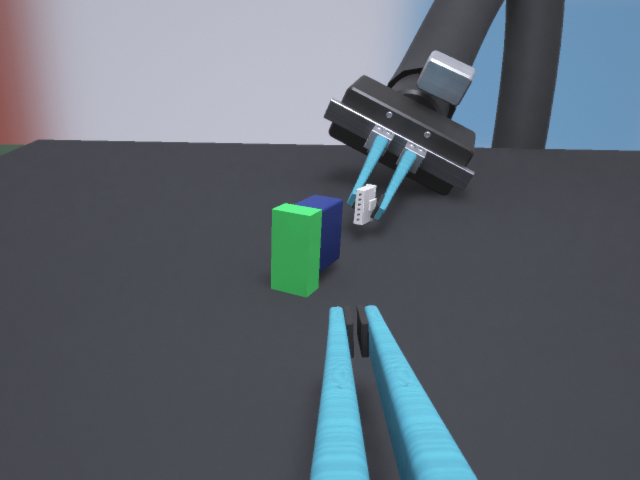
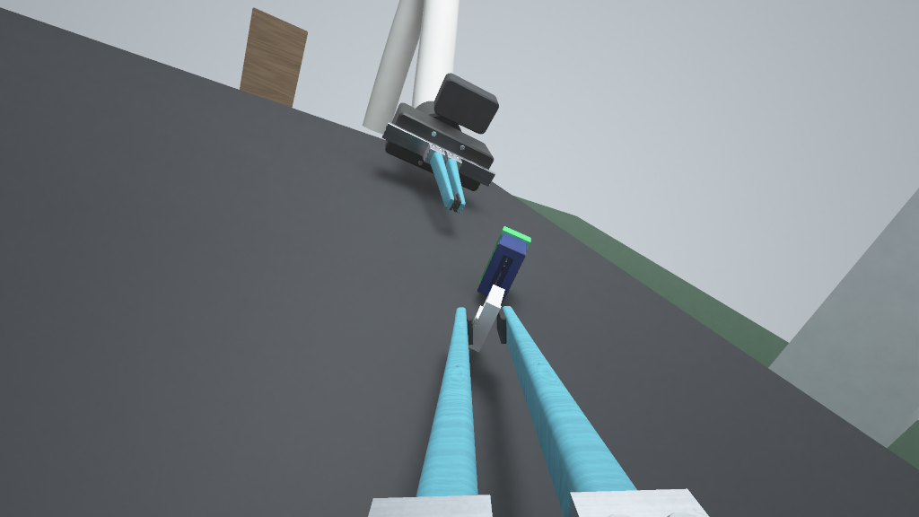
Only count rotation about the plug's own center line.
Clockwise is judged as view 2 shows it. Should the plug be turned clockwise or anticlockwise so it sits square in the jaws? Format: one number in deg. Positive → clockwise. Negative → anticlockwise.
-23
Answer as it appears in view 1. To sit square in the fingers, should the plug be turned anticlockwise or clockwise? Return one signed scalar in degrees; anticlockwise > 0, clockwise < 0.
-23
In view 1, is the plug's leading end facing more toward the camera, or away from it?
Toward
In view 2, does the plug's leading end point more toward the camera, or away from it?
Away
